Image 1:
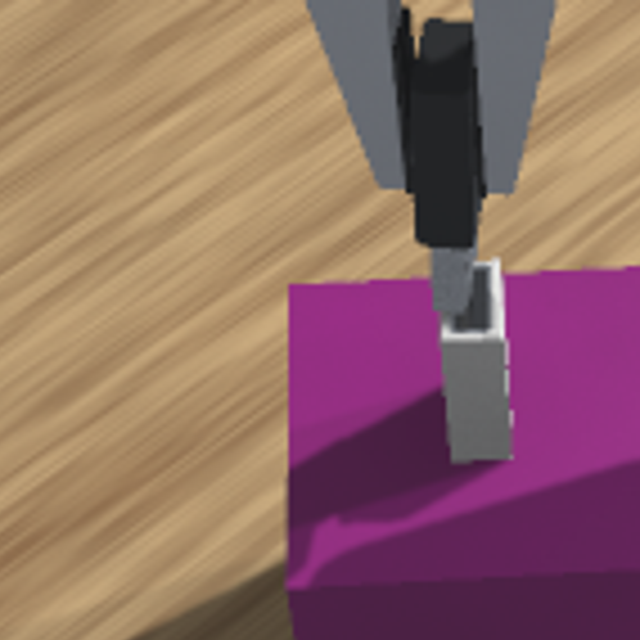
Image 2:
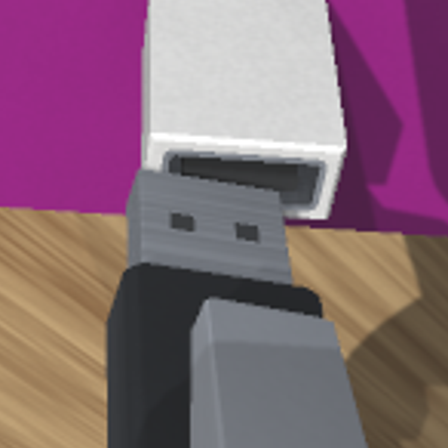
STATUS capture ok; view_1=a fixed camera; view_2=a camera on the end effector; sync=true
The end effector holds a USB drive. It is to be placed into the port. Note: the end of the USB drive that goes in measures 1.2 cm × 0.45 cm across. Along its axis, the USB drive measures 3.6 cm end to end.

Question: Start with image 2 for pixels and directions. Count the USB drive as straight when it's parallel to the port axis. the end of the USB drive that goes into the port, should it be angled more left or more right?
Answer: right

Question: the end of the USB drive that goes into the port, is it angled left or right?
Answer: left

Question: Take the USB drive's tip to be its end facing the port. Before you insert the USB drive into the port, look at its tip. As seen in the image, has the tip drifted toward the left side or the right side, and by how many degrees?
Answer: The left side, 2 degrees

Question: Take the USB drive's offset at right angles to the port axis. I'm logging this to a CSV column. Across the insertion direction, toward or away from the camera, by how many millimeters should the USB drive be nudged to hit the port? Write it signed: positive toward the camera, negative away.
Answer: 1

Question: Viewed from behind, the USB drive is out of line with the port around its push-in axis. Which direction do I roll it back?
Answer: Counterclockwise

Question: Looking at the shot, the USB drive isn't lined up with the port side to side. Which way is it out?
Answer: Left

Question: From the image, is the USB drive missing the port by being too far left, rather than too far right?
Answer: Yes

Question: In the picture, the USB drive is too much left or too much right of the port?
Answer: Too much left
